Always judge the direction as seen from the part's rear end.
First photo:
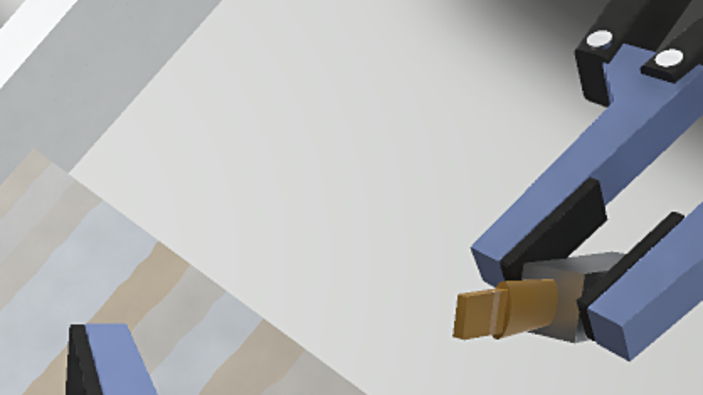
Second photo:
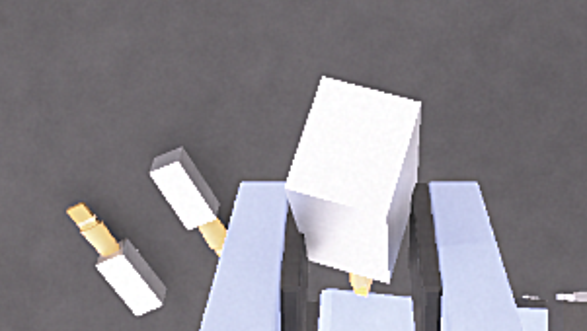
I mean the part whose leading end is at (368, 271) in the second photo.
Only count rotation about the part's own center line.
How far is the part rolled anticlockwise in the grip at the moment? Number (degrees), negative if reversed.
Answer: -17
